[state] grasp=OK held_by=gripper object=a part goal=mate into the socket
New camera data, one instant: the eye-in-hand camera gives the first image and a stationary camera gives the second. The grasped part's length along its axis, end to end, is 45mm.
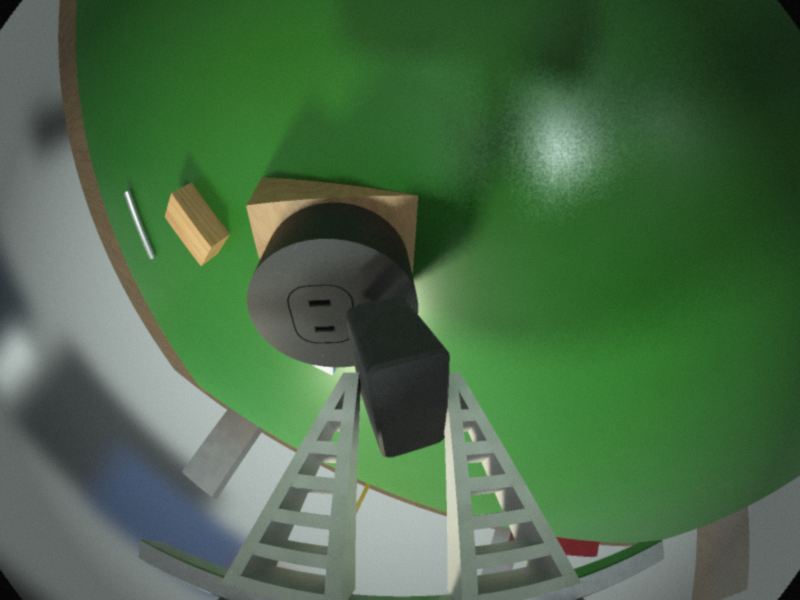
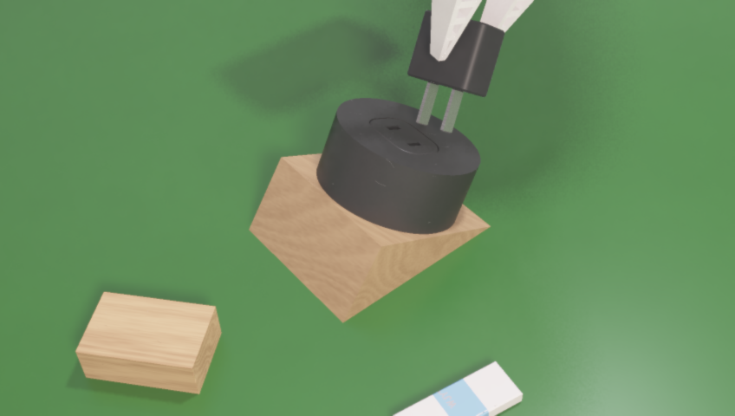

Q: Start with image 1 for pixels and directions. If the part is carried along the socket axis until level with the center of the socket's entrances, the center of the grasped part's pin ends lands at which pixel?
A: (367, 315)
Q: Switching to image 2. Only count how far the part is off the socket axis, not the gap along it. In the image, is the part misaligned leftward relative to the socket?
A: No
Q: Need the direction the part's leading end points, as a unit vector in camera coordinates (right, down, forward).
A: [-0.28, 0.95, 0.12]
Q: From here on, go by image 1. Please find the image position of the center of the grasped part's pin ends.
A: (368, 320)
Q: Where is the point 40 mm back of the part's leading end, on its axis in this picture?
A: (406, 398)
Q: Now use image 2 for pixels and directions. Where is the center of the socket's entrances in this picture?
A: (404, 135)
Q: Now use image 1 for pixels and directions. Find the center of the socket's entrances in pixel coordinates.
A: (322, 316)
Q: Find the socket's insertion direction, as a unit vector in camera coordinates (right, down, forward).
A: [-0.10, -0.66, 0.75]
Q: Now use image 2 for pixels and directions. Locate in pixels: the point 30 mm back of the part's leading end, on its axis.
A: (454, 56)
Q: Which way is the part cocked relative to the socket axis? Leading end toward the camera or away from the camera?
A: toward
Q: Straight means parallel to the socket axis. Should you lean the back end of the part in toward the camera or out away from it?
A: toward
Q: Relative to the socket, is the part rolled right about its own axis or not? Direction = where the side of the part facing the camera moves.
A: yes
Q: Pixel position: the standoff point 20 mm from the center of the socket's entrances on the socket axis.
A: (421, 91)
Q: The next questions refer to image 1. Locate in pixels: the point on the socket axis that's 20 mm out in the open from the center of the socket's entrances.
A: (317, 362)
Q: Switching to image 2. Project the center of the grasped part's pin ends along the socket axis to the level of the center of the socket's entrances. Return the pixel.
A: (431, 133)
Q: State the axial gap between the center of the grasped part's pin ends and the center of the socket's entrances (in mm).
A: 2.6 mm
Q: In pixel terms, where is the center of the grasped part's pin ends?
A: (433, 128)
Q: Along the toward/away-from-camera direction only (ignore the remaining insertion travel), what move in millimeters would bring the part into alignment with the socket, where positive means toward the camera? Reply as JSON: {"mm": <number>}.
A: {"mm": 12.6}
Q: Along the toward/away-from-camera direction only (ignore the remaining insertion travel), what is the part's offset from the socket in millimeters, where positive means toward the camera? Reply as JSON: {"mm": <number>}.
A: {"mm": -12.6}
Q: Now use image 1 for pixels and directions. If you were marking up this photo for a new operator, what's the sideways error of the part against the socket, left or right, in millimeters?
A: Right, 15.9 mm
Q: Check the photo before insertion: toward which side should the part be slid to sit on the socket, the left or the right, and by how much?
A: The left, 15.9 mm
